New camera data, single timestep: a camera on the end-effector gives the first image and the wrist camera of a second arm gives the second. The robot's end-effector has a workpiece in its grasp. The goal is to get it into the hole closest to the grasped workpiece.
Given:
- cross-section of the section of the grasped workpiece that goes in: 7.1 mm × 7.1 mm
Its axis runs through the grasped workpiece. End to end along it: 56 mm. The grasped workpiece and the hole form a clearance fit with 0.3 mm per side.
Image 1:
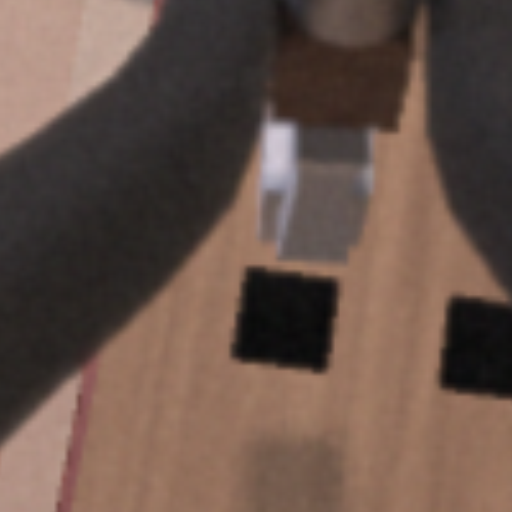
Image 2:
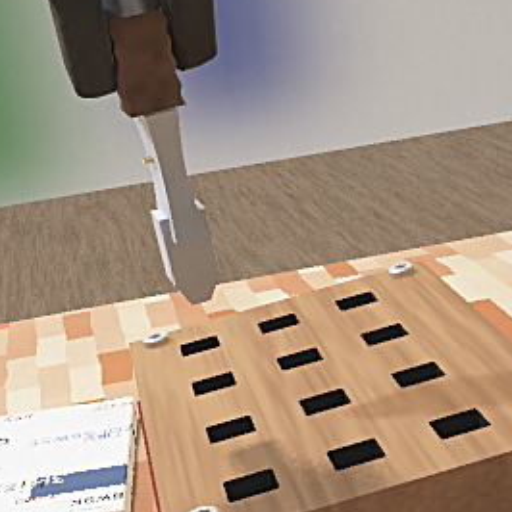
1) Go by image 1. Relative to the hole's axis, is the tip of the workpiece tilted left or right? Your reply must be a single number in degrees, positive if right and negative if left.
-2
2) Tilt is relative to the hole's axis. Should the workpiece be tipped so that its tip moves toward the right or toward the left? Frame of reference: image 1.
Its tip should move toward the right.
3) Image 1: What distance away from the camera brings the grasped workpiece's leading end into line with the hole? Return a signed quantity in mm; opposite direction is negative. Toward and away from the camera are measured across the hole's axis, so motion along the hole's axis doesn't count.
0.1
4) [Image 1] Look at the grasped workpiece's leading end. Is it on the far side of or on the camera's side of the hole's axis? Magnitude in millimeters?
0.1 mm to the camera's side
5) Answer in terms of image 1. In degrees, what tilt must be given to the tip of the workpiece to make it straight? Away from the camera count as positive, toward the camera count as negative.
-2°
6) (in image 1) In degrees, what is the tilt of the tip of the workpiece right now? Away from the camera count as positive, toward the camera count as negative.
+2°
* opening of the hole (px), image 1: (286, 319)
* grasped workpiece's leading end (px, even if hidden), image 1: (306, 215)
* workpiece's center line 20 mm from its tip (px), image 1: (327, 106)
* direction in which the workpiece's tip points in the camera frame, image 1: [-0.10, 0.54, 0.84]
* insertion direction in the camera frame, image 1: [-0.06, 0.56, 0.82]
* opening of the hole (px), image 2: (230, 429)
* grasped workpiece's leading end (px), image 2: (199, 300)
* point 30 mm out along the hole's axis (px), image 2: (178, 248)
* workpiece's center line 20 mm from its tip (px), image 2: (167, 168)
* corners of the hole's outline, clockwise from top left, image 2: (205, 427), (249, 414), (256, 430), (210, 444)
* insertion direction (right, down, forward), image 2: [0.22, 0.86, 0.47]
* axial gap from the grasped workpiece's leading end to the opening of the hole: 21.6 mm
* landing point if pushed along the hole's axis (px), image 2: (235, 427)
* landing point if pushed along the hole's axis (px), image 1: (297, 321)
